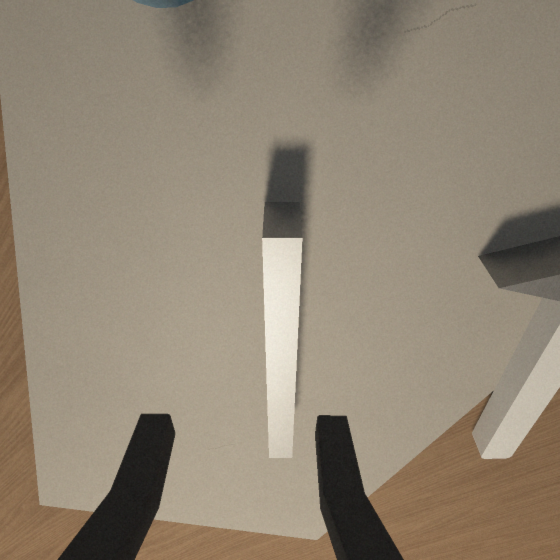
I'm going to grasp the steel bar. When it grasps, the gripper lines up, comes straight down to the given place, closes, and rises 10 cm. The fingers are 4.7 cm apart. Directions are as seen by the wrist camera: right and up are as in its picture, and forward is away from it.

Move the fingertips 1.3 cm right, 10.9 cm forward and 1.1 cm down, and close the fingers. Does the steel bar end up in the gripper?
Yes

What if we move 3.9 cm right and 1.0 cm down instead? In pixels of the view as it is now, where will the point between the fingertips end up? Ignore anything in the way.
(362, 454)

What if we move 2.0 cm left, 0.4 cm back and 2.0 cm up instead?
(182, 367)

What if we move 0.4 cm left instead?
(231, 425)

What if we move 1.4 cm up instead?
(244, 382)
